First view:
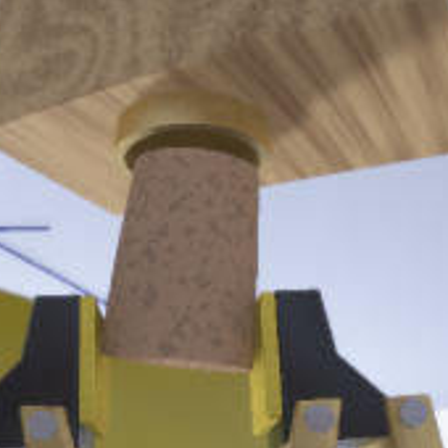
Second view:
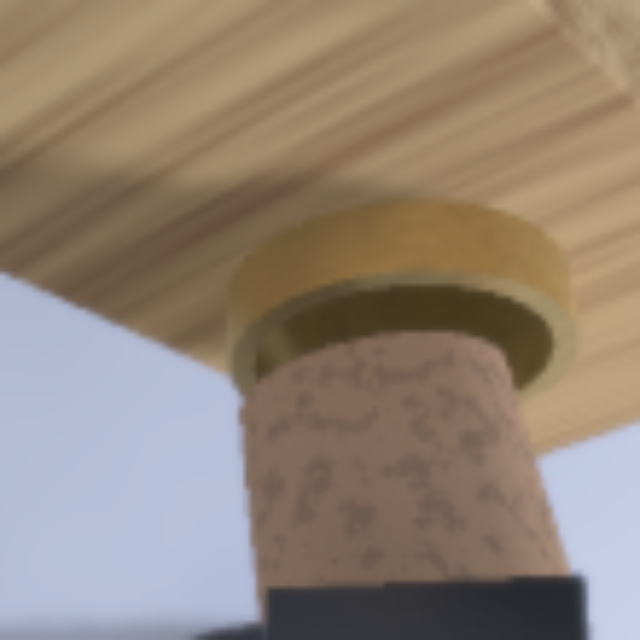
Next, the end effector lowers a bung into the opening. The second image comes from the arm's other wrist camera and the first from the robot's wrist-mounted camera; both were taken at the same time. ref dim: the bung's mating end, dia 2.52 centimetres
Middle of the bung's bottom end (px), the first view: (197, 171)
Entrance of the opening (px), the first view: (192, 162)
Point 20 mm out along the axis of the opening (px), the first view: (189, 264)
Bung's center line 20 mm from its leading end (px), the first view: (184, 278)
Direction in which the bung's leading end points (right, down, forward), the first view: [0.10, -0.97, 0.20]
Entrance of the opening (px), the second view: (404, 361)
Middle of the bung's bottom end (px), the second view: (373, 392)
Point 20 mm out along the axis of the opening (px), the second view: (425, 583)
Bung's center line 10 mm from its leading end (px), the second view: (396, 504)
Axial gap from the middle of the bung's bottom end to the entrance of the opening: 3.1 mm
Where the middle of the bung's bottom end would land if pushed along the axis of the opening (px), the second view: (370, 360)
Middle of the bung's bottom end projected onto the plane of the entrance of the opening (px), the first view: (197, 156)
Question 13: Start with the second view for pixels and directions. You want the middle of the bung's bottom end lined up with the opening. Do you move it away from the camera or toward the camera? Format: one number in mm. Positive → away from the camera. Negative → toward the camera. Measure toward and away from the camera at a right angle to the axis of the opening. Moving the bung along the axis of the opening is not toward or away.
0.7
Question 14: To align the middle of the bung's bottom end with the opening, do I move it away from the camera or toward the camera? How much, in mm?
0.7 mm away
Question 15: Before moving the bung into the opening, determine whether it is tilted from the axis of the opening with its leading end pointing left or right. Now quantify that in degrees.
6° left
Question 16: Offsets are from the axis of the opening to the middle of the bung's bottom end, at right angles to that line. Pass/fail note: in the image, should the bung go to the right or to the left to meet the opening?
To the right
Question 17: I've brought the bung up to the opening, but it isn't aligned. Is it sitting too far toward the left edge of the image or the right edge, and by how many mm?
The left edge, 2.9 mm
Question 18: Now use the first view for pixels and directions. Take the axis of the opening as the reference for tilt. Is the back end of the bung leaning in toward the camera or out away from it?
away
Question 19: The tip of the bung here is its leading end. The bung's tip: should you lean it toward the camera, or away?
away
